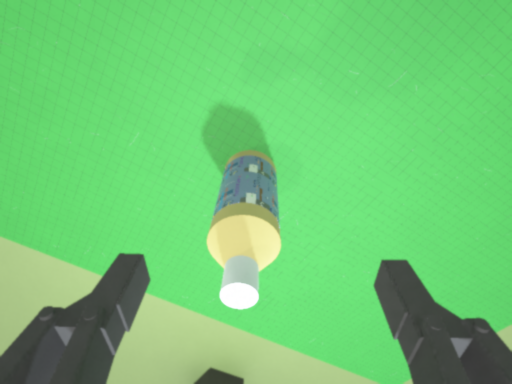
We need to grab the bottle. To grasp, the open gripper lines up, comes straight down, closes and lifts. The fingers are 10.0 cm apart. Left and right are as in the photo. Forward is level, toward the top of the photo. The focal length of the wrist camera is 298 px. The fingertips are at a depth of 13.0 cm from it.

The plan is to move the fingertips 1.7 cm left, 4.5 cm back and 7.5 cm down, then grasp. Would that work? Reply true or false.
false

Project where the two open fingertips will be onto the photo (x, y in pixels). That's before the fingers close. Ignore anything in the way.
(170, 233) and (307, 236)

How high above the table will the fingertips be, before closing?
16.4 cm
